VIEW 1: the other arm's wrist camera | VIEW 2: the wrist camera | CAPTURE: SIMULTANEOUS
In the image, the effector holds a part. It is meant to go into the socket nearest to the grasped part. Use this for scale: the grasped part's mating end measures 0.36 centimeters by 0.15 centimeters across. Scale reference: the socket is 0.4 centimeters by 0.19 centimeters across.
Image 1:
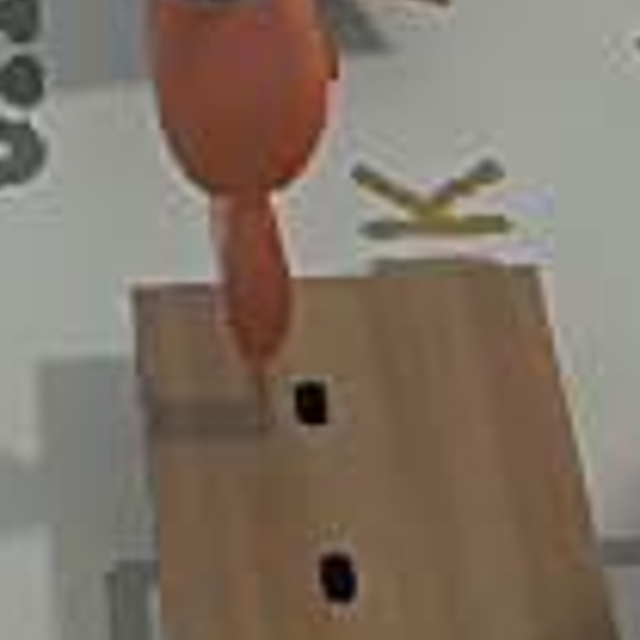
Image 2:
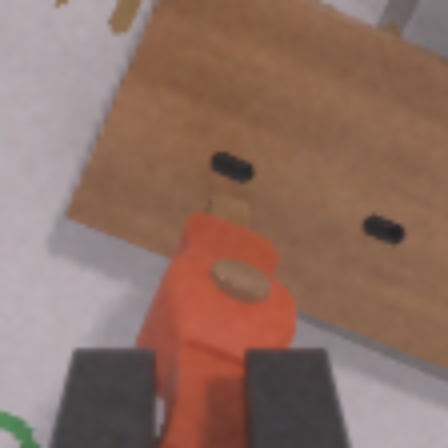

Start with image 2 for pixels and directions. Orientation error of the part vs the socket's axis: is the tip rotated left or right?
Right
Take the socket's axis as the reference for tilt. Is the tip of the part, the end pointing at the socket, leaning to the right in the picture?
Yes
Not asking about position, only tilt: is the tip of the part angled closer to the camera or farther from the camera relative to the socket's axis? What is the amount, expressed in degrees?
0 deg
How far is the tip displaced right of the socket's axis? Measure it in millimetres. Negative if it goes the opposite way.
-0.5
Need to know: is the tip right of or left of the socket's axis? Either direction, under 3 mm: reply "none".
none
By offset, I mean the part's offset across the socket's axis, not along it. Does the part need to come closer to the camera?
Yes.
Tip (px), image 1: (260, 417)
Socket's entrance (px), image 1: (311, 403)
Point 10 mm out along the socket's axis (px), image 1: (312, 277)
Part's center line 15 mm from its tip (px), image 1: (246, 215)
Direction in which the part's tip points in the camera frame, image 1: [0.01, 0.70, 0.71]
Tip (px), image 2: (230, 205)
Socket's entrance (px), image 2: (232, 167)
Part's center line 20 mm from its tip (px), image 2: (218, 303)
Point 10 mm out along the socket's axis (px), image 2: (236, 208)
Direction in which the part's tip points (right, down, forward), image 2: [0.07, -0.39, 0.92]
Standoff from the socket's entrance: 0.3 mm
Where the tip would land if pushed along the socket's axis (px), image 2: (230, 204)
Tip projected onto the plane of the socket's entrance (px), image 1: (260, 421)
